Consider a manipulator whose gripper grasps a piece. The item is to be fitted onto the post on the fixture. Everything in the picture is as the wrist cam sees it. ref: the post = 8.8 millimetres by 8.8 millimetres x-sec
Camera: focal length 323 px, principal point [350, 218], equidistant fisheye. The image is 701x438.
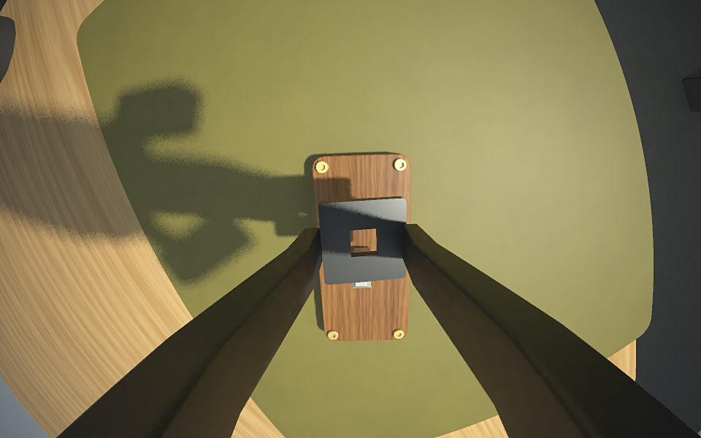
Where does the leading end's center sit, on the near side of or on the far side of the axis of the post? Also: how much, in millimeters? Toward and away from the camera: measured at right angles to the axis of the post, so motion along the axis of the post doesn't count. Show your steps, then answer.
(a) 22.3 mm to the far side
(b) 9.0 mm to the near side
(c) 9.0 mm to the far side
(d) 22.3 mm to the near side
Leading end at [362, 239], post at [361, 281]
Gap along the axis ≈ 6.9 mm
Pushed straight on, it lands at [363, 234]
Its miss has a component of 46.9 px to the near side
Scale that way ≈ 2.1 px/mm
Offset = 46.9 / 2.1 = 22.3 mm
Final answer: d
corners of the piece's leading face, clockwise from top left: [318, 201], [403, 195], [403, 273], [324, 280]
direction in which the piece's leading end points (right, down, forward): [-0.09, -0.25, 0.96]
